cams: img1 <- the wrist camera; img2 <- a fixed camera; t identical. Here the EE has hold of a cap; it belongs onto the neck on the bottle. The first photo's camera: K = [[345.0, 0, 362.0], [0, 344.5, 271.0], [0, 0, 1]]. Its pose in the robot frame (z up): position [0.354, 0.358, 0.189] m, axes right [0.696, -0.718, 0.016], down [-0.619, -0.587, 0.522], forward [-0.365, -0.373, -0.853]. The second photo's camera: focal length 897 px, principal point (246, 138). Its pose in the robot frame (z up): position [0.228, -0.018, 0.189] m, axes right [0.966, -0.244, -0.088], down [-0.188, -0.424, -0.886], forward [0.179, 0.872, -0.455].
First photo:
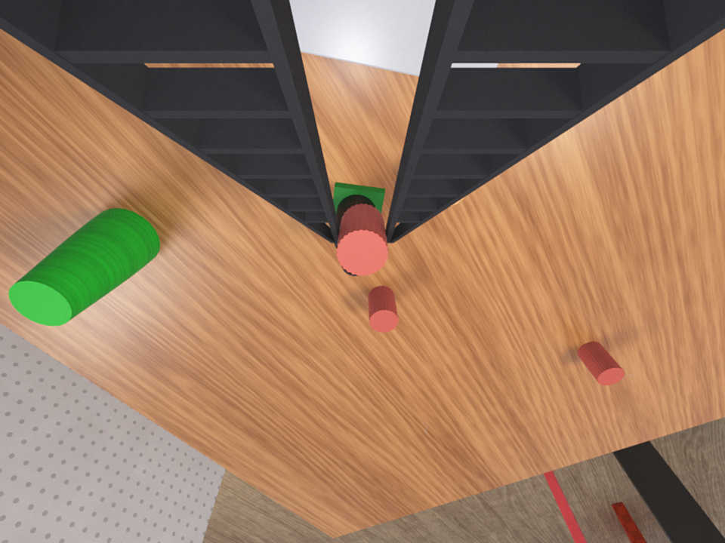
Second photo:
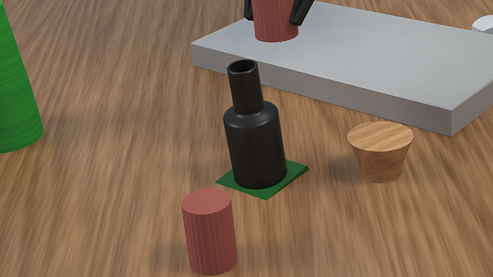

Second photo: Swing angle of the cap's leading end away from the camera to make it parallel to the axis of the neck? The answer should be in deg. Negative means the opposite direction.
6
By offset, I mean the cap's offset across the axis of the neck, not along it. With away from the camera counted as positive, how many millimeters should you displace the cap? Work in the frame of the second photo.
-17.1 mm
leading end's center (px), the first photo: (362, 224)
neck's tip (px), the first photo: (355, 265)
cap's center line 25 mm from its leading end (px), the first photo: (362, 252)
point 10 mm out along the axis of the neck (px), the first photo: (354, 279)
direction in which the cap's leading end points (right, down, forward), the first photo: [0.00, -0.50, 0.86]
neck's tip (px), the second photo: (242, 66)
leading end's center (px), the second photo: (276, 35)
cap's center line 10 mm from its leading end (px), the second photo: (274, 11)
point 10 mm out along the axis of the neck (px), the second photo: (238, 43)
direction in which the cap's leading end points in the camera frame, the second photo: [0.09, 0.90, 0.43]
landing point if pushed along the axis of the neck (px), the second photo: (277, 41)
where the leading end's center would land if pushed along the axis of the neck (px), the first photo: (362, 221)
